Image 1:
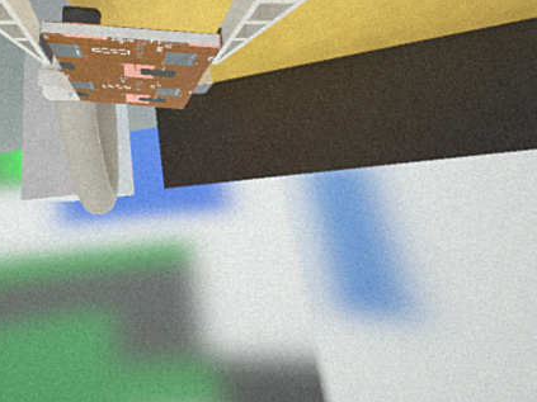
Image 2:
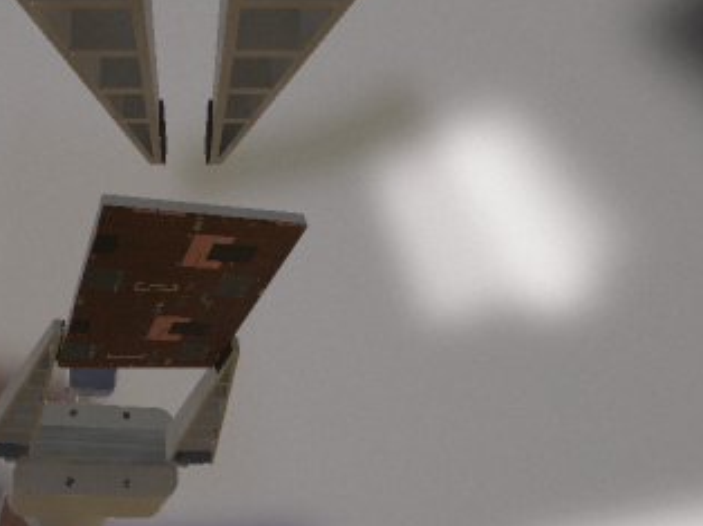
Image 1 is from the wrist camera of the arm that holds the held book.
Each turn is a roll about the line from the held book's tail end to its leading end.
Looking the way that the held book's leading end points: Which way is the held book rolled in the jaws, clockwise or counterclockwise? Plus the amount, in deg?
5° clockwise

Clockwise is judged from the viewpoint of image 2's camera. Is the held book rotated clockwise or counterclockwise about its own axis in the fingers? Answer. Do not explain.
Counterclockwise

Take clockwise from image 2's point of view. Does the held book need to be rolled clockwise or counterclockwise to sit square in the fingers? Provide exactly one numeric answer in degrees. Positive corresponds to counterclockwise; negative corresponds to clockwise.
-5

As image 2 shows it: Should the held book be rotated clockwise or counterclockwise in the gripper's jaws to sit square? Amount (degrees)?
5° clockwise
